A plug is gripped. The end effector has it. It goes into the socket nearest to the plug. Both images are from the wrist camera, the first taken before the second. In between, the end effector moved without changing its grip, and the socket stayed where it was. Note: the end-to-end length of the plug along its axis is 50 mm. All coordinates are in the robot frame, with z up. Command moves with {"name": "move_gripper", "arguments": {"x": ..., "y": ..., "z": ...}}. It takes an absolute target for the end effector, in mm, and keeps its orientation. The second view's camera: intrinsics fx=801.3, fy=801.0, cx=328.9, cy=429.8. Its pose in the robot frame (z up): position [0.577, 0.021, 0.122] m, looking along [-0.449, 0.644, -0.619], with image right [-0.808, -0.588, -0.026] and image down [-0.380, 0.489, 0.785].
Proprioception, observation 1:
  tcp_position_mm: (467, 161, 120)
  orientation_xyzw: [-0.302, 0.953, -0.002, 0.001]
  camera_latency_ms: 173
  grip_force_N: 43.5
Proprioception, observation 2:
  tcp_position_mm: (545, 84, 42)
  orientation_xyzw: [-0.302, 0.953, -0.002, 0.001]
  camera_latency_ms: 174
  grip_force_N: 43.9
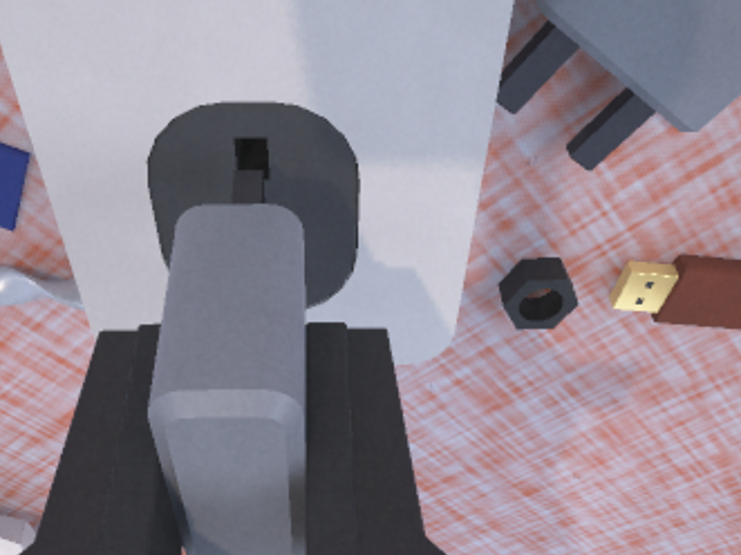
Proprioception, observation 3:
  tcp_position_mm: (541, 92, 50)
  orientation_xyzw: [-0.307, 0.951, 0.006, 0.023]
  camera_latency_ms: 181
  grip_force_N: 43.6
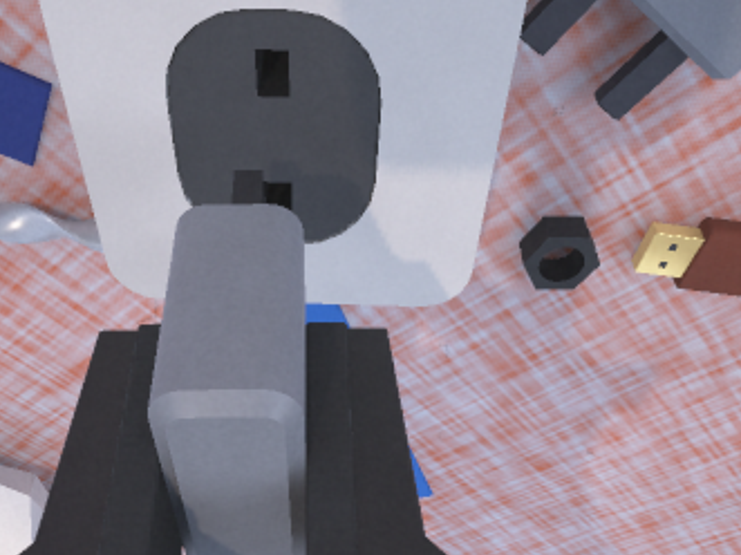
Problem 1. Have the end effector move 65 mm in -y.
{"name": "move_gripper", "arguments": {"x": 541, "y": 27, "z": 50}}
